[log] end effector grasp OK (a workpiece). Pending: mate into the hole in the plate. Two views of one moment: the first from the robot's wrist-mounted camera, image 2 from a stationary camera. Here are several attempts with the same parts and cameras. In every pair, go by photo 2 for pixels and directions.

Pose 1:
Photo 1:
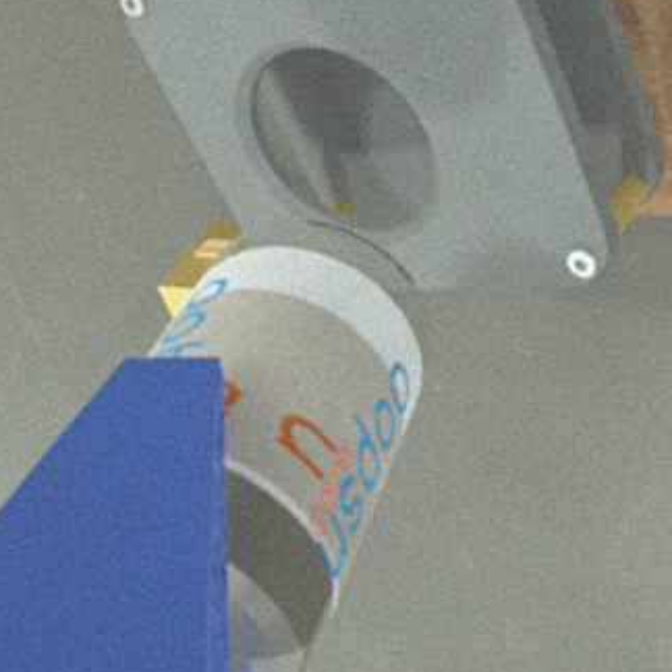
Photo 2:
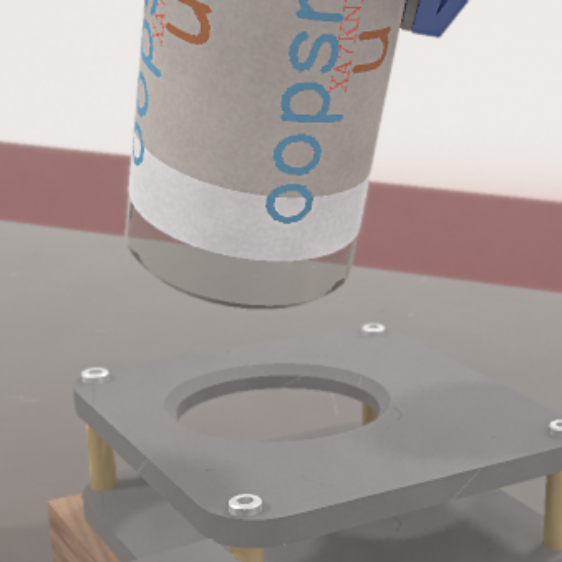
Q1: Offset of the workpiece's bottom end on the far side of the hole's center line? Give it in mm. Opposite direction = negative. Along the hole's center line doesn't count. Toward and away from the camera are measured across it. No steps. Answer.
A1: -17.6
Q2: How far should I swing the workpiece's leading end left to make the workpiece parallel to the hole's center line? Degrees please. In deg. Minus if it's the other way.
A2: -9
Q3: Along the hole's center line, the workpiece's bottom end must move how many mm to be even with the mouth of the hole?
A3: 32.5 mm

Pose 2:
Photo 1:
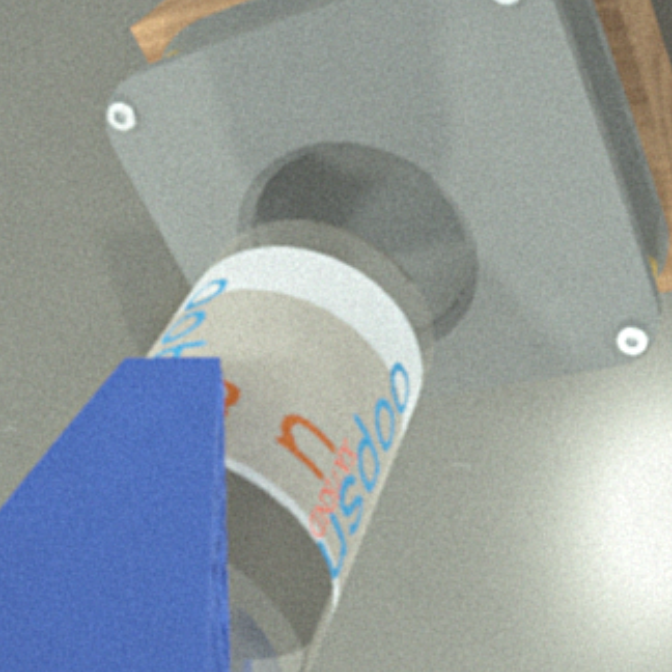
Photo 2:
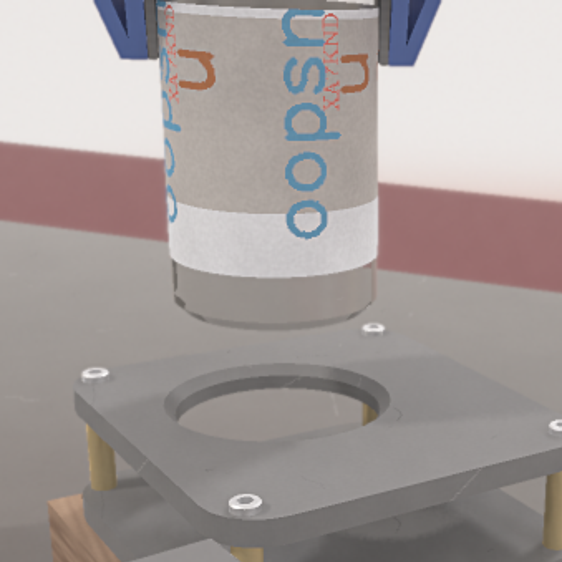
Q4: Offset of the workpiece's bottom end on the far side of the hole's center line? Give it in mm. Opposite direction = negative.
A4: 0.0
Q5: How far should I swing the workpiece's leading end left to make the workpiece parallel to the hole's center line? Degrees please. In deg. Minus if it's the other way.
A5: 0
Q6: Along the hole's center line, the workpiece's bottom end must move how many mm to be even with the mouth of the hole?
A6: 18.9 mm

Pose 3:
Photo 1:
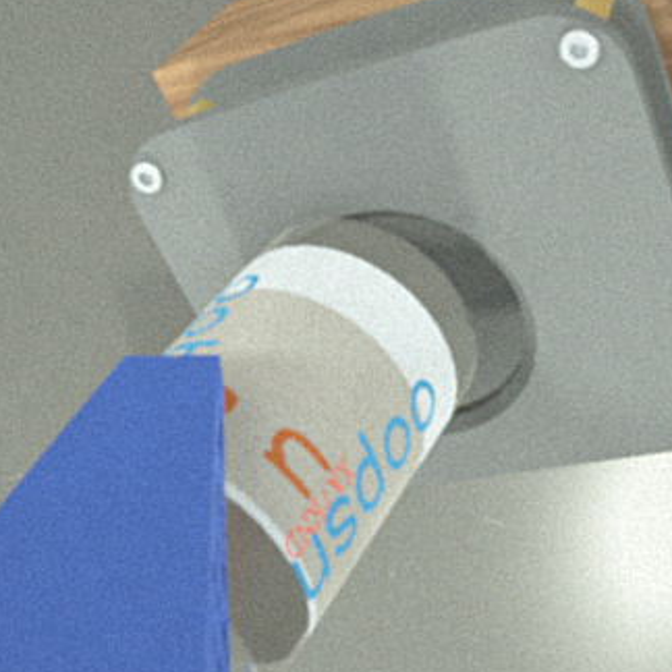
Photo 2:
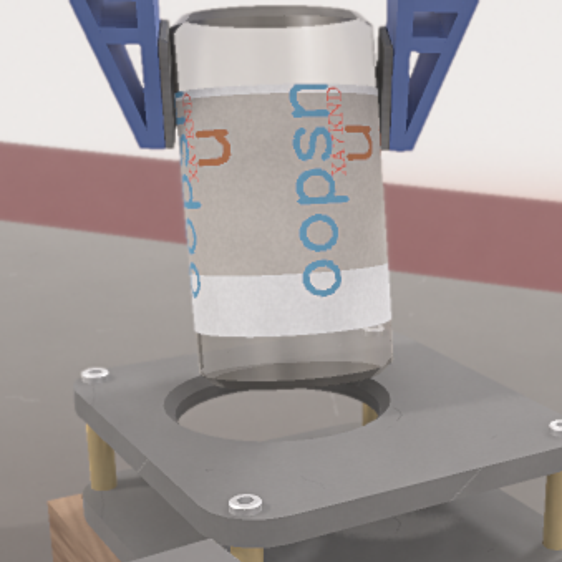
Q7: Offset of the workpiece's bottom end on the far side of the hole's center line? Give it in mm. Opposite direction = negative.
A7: 4.5
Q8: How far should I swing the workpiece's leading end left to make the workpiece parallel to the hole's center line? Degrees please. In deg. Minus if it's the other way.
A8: 3
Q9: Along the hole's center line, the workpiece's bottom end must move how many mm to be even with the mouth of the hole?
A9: 3.3 mm

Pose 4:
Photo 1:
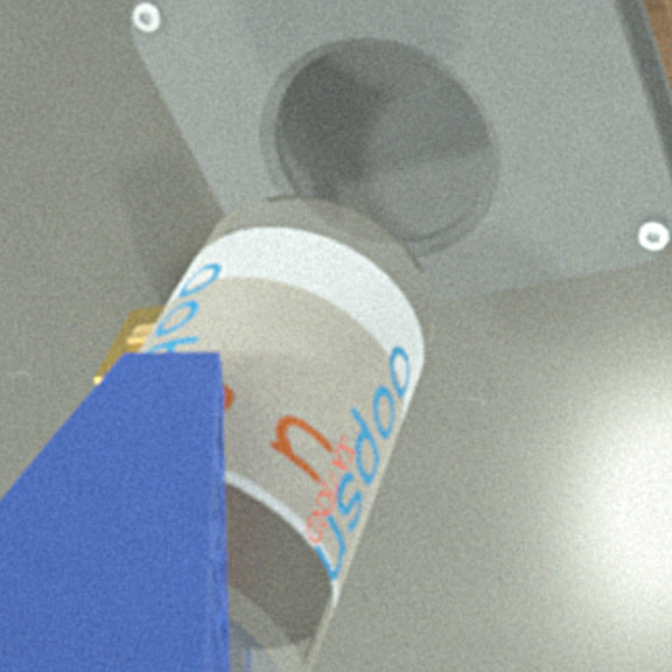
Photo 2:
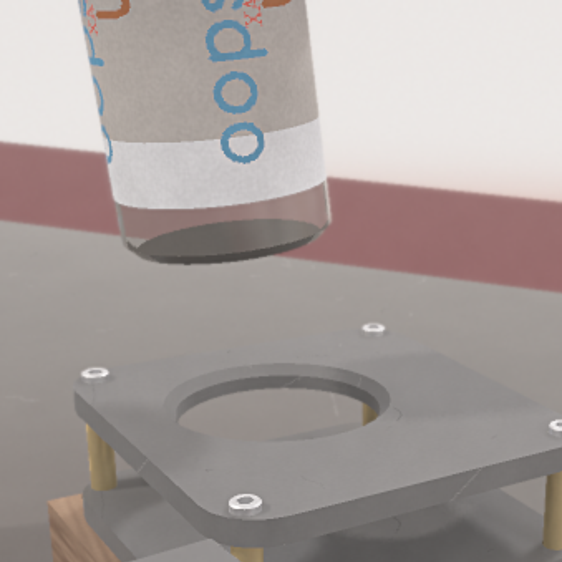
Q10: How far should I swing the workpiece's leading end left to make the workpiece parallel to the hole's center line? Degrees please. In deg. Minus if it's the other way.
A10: 6
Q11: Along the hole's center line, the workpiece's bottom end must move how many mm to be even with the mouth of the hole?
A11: 31.0 mm
